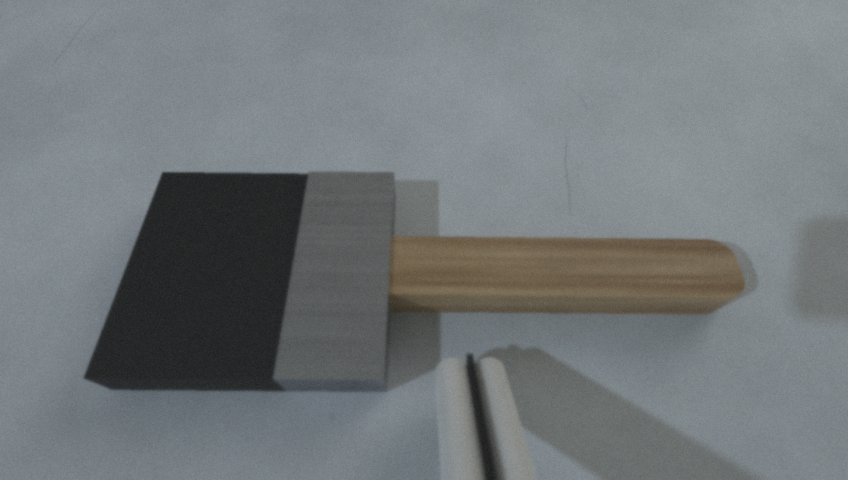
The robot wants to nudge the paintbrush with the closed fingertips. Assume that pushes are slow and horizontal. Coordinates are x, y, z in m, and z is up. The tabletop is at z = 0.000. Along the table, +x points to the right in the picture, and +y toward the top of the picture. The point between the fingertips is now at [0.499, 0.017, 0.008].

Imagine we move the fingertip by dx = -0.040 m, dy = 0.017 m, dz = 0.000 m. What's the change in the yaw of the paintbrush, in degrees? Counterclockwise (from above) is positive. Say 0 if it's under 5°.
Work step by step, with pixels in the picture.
The push goes from [468, 371] to [317, 307].
In the picture, it goes mostly left.
The center of mass is at [363, 273].
The push's line passes below the center of mass.
Pushing left, below the center of mass, turns it clockwise.
Answer: -13
